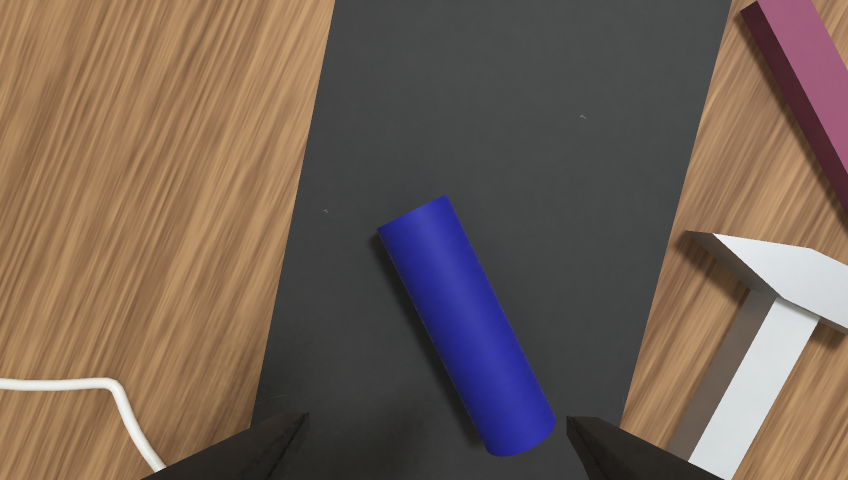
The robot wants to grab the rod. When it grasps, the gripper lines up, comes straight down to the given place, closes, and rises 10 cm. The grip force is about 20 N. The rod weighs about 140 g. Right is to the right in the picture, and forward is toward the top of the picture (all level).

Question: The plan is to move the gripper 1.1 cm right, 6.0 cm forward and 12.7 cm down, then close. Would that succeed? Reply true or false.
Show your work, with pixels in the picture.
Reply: Open fingertips: (395, 192) and (524, 192)
Their height above the table: 1.9 cm
Way in: clear.
The fingers overlap it by 0.8 cm from their tips.
They only catch its edge, so the first finger pushes it aside.
Answer: false
